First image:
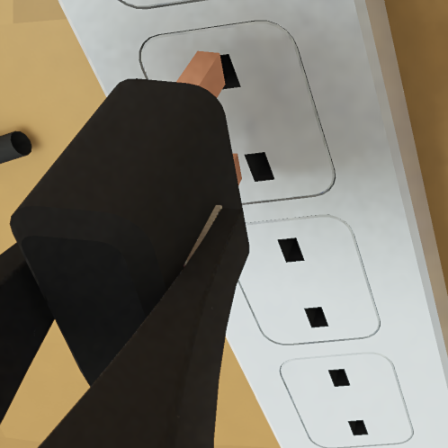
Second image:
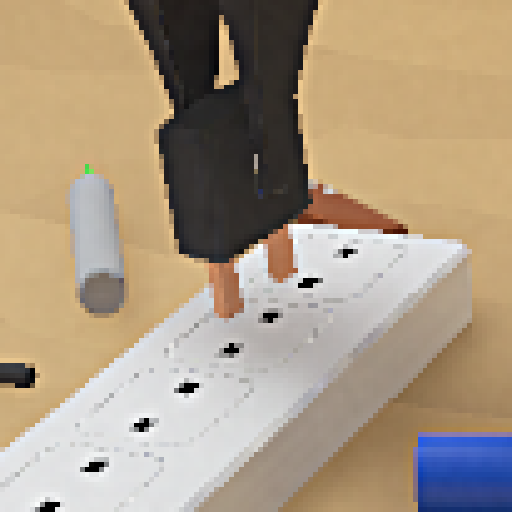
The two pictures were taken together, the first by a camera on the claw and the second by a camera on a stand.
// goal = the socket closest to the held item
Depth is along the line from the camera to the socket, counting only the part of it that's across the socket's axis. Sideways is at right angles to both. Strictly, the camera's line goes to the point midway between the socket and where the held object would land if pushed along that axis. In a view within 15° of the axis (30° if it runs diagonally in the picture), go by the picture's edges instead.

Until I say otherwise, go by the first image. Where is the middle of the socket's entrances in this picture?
(242, 121)
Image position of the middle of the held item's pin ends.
(222, 117)
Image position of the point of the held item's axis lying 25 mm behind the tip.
(177, 198)
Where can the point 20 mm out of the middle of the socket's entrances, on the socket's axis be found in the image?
(213, 172)
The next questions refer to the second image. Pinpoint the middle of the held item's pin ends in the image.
(257, 296)
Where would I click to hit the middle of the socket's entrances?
(250, 333)
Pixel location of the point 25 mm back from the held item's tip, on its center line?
(242, 207)
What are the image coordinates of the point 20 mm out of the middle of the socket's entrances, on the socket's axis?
(244, 260)
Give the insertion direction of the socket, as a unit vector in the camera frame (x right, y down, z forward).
[0.09, 0.89, 0.44]
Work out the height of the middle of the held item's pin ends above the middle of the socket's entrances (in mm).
8.1 mm
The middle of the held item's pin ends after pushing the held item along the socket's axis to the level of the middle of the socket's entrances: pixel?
(259, 325)
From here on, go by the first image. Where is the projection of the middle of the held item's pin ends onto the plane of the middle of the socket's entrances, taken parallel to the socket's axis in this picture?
(233, 99)
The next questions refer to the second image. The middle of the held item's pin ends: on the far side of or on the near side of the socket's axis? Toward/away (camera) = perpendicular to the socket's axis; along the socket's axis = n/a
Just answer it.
Far side
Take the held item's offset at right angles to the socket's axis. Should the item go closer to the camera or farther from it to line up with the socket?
Closer
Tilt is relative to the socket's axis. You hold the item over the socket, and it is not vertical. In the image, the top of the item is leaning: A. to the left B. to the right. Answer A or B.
A
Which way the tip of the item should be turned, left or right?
It should be turned to the left.
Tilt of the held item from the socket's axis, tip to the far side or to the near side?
Far side
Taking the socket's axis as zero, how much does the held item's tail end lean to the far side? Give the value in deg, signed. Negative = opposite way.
-3
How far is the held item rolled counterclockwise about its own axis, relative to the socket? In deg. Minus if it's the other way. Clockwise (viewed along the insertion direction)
-13
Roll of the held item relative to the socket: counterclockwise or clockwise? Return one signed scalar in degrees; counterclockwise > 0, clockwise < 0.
-13
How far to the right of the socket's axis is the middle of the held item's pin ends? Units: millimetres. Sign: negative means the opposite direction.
2.4
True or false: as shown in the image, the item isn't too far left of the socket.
True
